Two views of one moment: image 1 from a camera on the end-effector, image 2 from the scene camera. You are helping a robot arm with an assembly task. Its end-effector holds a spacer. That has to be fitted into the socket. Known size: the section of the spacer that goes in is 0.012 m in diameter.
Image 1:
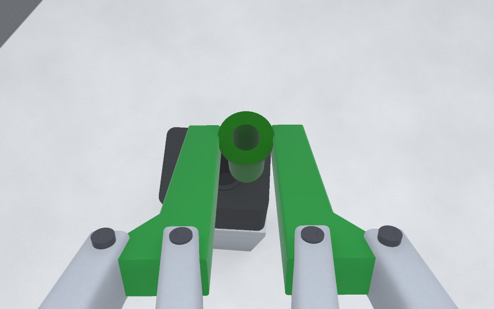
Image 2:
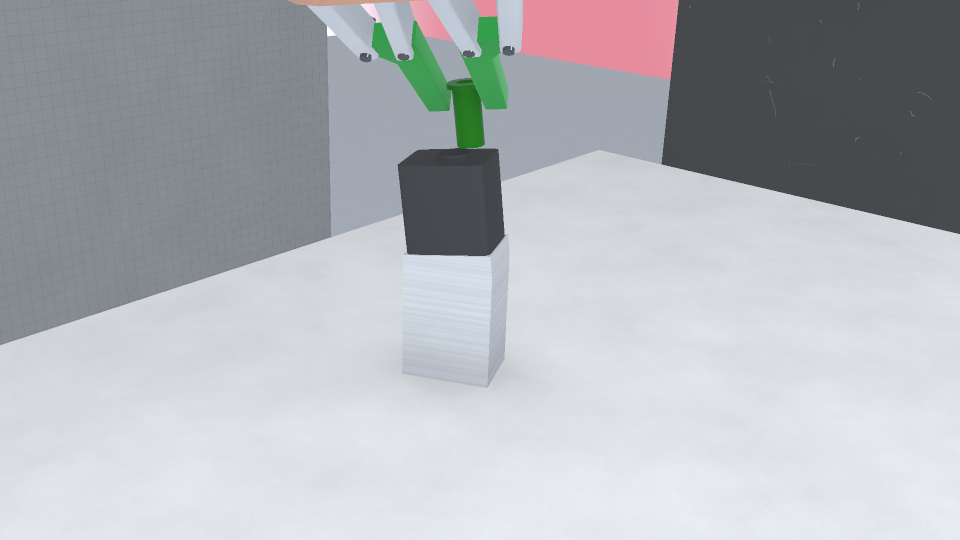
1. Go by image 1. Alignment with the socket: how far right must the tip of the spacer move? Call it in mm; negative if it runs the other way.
-8.1
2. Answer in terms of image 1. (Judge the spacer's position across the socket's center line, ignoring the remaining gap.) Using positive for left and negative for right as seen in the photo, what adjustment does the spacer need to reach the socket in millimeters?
+8.1 mm
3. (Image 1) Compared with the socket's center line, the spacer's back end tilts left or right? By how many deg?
0°
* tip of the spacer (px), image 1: (246, 165)
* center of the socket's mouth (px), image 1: (223, 167)
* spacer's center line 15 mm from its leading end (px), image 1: (246, 151)
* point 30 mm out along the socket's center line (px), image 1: (217, 134)
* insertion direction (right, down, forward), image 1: [0.00, 0.34, 0.94]
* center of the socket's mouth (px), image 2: (453, 152)
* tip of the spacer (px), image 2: (471, 144)
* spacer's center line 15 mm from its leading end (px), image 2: (468, 110)
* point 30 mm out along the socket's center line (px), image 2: (447, 82)
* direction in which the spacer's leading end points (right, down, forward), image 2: [0.08, 0.93, 0.36]
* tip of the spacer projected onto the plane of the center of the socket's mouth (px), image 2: (471, 152)
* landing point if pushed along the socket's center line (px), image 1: (246, 168)
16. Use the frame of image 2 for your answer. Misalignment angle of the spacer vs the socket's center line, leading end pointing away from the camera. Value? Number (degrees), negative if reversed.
+1
